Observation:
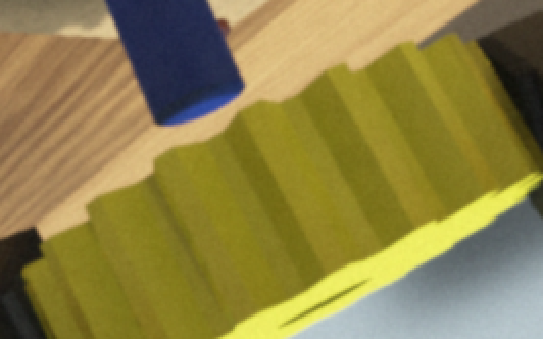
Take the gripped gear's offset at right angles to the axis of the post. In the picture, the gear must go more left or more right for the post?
More left
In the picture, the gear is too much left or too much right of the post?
Too much right
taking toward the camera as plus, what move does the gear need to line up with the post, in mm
+1.6 mm
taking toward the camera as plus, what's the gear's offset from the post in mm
-1.6 mm
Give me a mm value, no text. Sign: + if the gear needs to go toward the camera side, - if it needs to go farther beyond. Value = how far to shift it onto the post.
1.6
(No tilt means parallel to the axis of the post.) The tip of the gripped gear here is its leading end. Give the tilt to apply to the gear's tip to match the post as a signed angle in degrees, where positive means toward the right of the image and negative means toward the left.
+4°
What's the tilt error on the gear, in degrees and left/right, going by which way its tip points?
4° left
